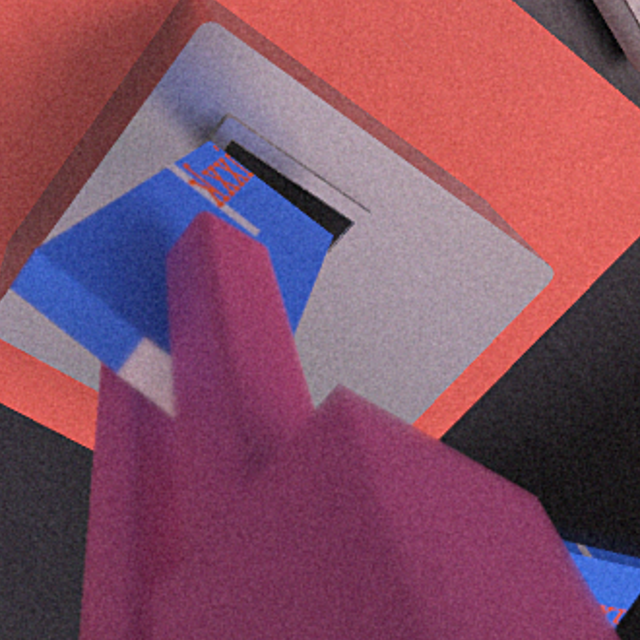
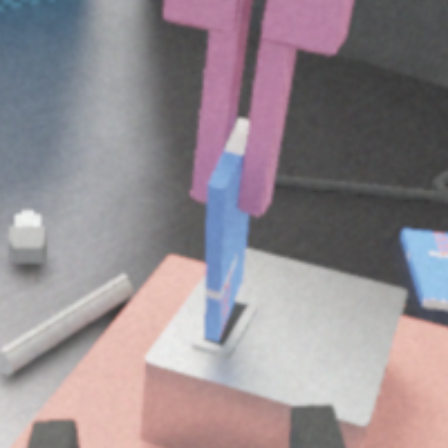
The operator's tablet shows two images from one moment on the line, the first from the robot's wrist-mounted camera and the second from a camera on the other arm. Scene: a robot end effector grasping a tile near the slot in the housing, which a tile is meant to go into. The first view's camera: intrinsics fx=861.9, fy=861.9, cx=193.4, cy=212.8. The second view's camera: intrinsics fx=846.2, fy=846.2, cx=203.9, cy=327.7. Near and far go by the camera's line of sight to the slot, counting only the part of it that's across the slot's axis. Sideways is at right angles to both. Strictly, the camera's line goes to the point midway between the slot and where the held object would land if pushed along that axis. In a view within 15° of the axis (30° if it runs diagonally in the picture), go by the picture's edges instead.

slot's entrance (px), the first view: [282, 197]
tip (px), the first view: [262, 198]
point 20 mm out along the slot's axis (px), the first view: [304, 246]
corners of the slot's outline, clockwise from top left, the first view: [232, 141], [352, 223], [329, 250], [209, 170]
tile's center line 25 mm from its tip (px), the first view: [231, 235]
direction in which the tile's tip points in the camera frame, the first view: [0.25, -0.22, 0.94]
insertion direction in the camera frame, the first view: [-0.08, -0.41, 0.91]
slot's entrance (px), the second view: [226, 321]
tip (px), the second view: [223, 308]
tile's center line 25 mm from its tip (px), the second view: [226, 260]
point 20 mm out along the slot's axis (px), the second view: [233, 270]
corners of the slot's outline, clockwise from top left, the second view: [230, 299], [248, 304], [223, 345], [203, 340]
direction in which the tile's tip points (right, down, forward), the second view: [-0.01, 0.56, 0.83]
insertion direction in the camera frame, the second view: [-0.10, 0.82, 0.57]
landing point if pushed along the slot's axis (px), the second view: [220, 330]
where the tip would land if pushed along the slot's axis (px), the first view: [255, 179]

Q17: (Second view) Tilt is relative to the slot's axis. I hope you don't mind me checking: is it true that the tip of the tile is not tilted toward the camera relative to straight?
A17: Yes

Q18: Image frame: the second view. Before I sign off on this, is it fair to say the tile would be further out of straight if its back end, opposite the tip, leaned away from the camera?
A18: No

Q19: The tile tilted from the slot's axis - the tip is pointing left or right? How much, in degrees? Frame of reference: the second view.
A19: 2.5° right

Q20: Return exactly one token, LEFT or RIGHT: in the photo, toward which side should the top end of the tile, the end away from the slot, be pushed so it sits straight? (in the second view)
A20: RIGHT

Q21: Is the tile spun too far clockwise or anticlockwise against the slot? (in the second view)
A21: anticlockwise

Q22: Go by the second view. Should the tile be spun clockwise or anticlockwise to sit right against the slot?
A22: clockwise

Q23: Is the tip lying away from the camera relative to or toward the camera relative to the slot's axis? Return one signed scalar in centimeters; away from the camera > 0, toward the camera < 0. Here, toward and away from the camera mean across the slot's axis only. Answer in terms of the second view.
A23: -0.61

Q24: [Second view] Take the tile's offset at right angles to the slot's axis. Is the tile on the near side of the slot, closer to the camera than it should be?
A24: Yes

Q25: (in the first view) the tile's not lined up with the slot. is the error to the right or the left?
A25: to the left

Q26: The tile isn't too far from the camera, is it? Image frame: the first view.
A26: No, it isn't.

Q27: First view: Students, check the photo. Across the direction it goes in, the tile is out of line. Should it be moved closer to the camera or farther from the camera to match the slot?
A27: Farther
